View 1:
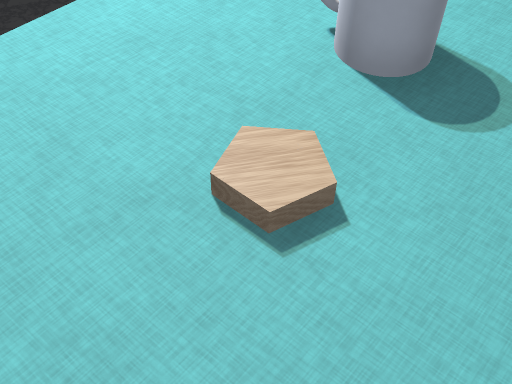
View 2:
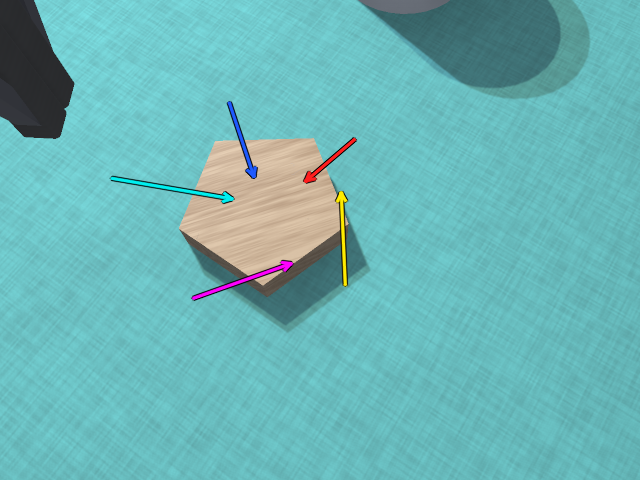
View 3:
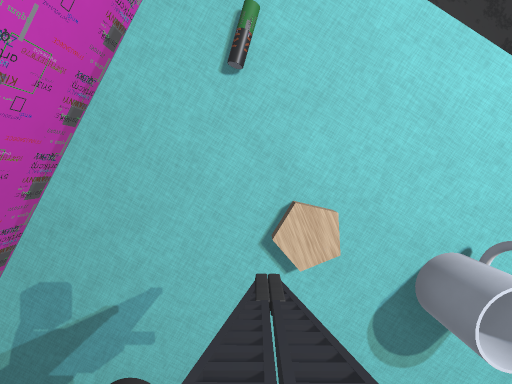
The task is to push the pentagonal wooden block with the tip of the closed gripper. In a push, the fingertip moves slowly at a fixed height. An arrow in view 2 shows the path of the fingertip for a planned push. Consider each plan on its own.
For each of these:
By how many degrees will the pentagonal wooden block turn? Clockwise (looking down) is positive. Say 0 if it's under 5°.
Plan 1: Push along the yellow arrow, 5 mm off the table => -31
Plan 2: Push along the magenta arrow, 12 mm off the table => -31
